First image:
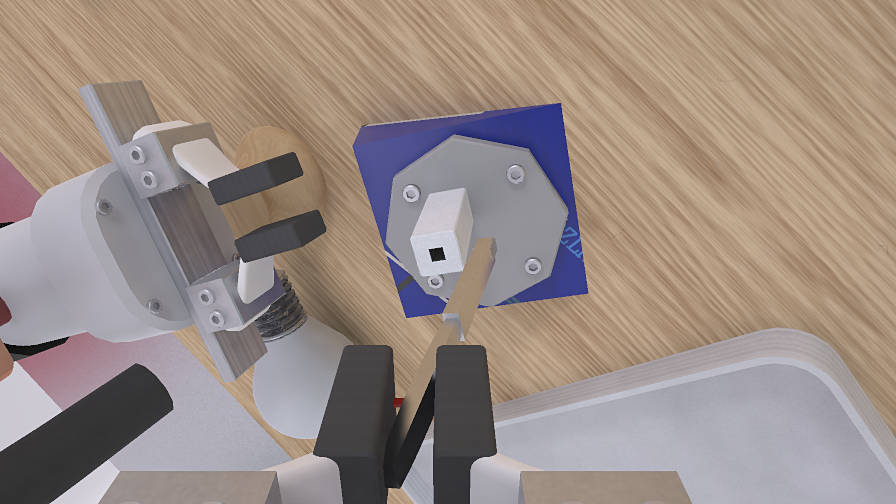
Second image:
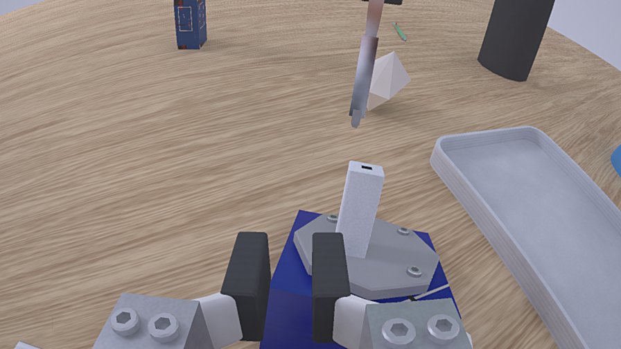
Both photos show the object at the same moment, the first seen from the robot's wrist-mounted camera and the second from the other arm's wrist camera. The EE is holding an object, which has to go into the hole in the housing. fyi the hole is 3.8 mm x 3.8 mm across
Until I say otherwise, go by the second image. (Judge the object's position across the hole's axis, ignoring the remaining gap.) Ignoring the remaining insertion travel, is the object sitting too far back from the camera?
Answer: Yes.
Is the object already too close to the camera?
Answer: No
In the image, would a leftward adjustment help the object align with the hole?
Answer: No
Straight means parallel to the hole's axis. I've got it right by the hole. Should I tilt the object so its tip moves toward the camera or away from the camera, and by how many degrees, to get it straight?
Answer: Tip toward the camera, 8.3°
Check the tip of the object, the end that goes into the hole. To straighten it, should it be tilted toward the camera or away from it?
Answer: Toward the camera
